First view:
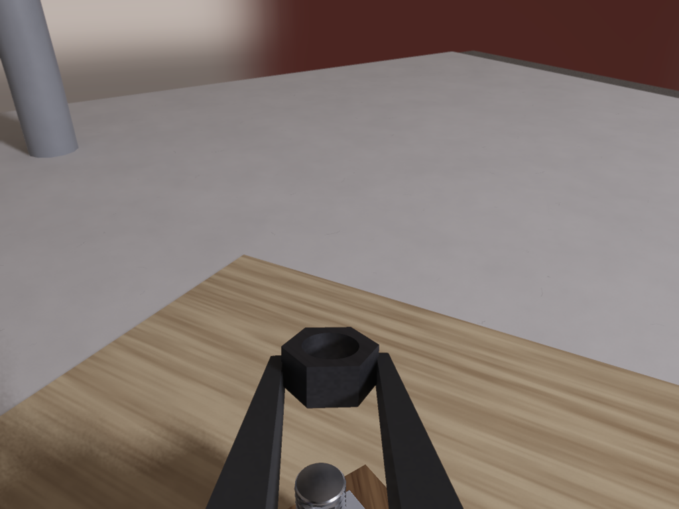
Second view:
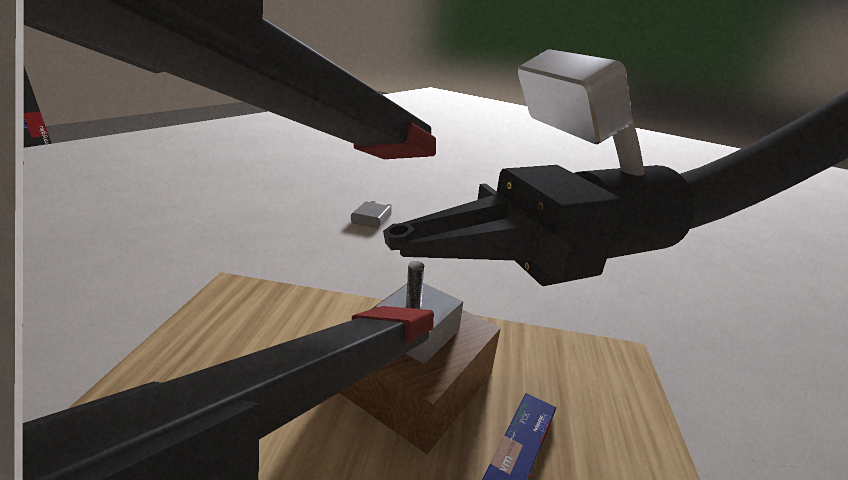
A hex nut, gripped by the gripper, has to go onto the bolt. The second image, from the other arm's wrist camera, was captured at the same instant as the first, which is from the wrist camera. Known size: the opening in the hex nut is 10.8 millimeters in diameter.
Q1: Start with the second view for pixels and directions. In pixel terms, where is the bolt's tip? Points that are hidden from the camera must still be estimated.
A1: [416, 264]
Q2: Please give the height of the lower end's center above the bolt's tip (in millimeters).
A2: 15.3 mm
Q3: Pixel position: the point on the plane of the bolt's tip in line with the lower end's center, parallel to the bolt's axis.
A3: [399, 265]
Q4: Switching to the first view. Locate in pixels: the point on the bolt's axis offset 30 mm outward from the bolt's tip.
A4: [315, 357]
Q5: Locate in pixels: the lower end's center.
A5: [329, 385]
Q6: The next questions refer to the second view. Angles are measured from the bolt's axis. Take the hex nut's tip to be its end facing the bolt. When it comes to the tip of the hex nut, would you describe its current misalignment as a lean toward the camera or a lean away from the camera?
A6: Away
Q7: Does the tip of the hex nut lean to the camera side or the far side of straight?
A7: It leans to the far side, by 2°.
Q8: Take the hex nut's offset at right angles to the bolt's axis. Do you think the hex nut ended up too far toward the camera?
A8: Yes
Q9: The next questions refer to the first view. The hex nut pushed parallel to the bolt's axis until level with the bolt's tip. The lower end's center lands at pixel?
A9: [331, 442]
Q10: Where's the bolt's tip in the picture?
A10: [320, 481]
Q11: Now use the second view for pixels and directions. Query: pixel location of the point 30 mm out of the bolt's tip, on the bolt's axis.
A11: [419, 219]
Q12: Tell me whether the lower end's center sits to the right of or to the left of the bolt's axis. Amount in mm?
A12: Left, 9.8 mm
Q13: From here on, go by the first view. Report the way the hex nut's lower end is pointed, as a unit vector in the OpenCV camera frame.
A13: [-0.02, 0.95, 0.31]
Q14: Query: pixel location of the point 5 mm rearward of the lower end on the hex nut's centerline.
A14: [330, 362]
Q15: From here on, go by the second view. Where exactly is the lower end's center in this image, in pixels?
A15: [400, 242]
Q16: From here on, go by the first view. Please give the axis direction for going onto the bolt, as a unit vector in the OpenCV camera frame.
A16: [0.01, 0.88, 0.48]
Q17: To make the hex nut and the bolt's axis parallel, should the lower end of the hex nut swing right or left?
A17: Right
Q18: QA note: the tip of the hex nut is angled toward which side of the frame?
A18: Left
